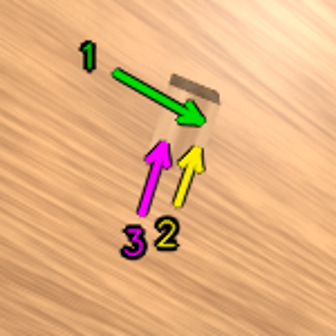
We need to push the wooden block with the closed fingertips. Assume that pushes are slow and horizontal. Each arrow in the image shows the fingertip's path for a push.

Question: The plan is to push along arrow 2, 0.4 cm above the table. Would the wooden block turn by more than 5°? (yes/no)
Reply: yes
